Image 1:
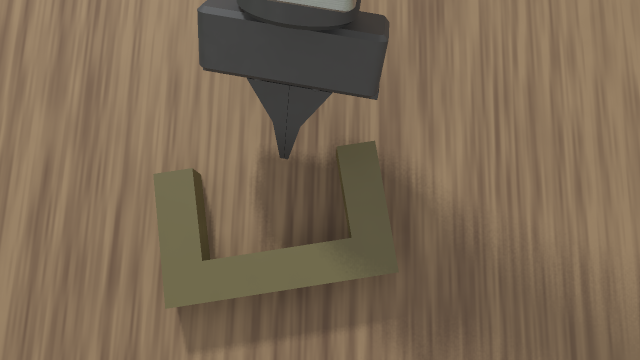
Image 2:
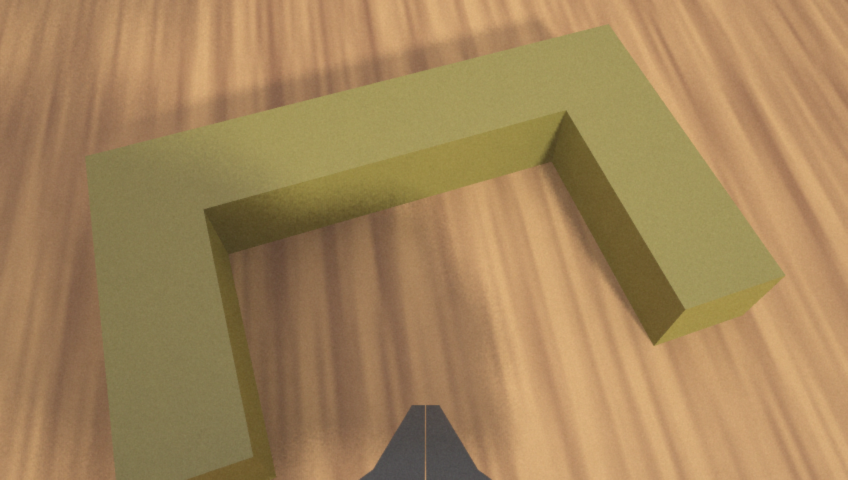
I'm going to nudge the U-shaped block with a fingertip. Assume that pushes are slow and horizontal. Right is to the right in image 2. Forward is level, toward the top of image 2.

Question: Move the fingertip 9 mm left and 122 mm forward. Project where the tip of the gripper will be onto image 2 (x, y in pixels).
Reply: (395, 25)

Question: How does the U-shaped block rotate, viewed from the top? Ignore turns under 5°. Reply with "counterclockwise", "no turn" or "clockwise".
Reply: no turn

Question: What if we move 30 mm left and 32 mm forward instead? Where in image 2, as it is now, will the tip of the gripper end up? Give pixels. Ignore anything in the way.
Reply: (301, 282)

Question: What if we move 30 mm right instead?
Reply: (560, 411)
